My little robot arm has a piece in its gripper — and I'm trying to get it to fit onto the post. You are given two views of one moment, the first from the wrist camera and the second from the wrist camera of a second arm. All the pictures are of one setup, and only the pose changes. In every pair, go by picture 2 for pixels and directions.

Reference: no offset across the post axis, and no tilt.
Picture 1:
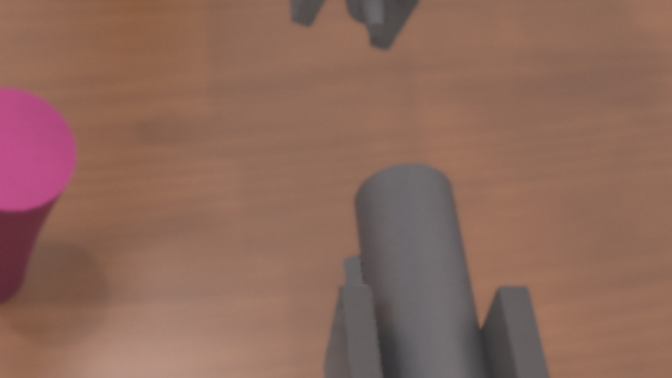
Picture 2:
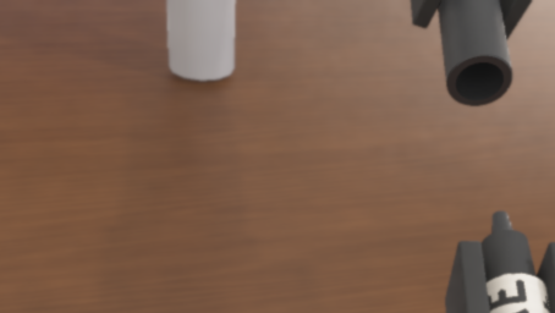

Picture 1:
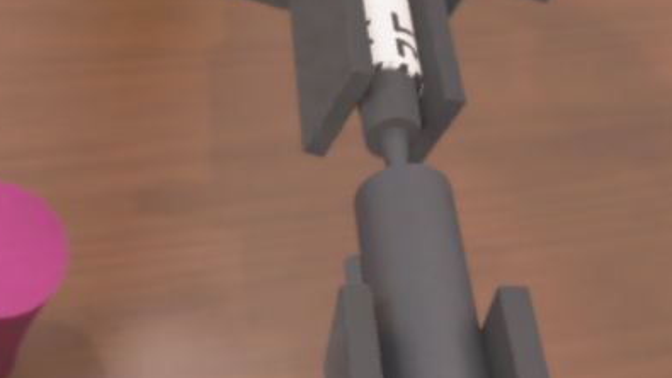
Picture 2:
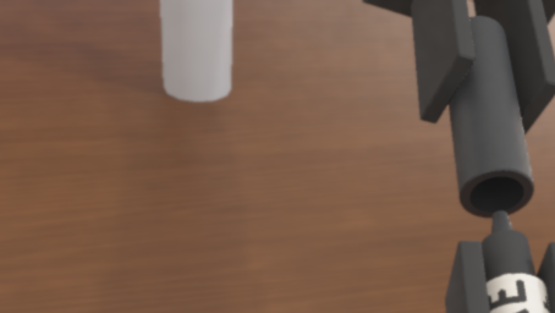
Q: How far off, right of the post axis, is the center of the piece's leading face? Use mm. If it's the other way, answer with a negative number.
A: 0

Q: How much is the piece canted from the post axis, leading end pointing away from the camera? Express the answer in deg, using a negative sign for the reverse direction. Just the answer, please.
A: 0
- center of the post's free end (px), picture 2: (499, 215)
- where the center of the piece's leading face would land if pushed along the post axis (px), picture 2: (499, 215)

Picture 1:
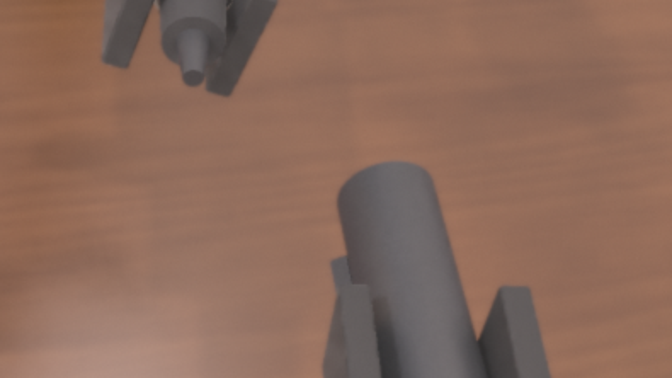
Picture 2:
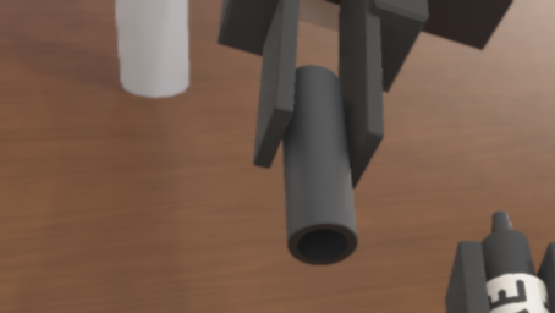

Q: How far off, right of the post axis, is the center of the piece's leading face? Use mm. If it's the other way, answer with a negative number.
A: -34

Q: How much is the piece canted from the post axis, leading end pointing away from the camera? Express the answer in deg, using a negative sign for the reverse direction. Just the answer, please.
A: 1
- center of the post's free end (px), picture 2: (499, 215)
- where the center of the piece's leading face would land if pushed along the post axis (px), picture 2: (322, 247)

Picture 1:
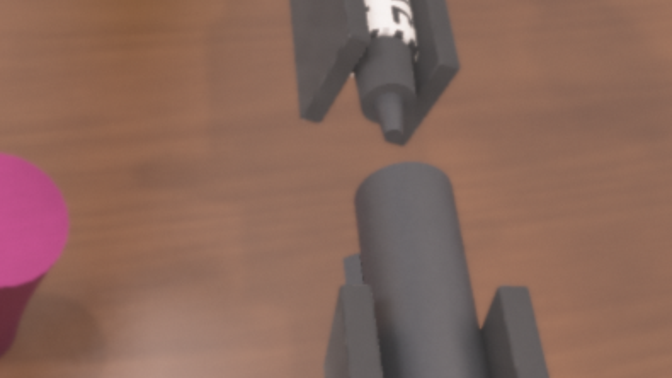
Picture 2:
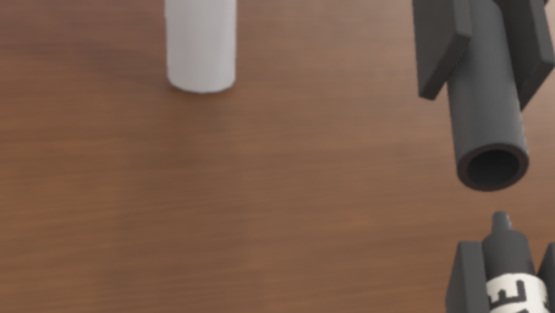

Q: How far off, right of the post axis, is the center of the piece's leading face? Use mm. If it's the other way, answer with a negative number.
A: 0

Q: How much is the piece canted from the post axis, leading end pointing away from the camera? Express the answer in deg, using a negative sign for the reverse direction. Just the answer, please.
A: 0
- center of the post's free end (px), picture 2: (499, 215)
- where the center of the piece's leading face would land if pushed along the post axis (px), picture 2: (500, 215)

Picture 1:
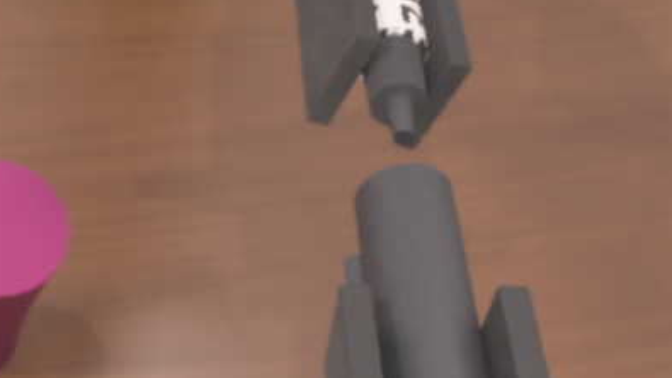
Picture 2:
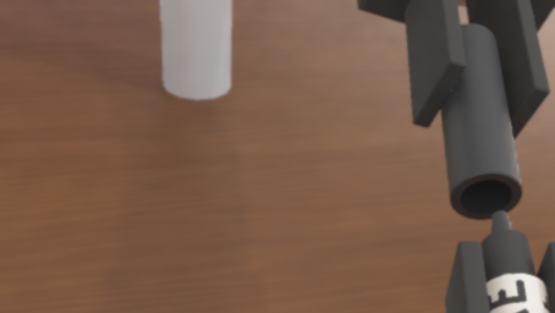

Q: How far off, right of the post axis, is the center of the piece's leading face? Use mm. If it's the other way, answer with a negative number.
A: -2

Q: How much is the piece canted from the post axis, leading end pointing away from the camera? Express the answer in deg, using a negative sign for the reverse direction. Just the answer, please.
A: 0
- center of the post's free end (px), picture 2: (499, 215)
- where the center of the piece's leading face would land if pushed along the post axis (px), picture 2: (490, 229)

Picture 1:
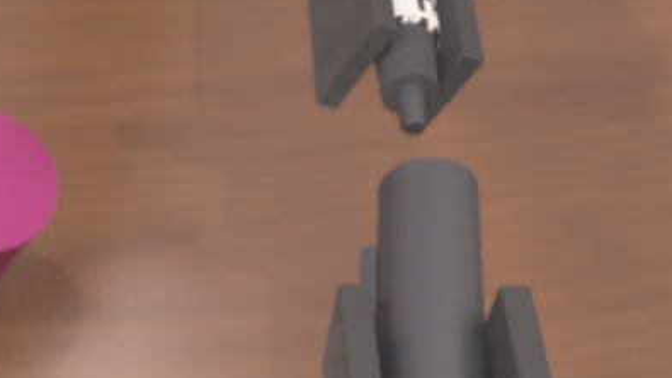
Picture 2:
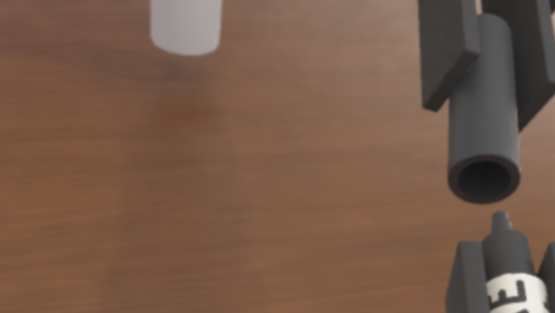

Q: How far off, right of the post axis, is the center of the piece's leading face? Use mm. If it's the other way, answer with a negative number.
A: -2

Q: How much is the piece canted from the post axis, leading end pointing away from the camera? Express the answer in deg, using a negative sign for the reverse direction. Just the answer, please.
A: -3
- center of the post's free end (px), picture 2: (499, 215)
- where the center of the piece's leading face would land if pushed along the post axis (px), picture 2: (489, 219)
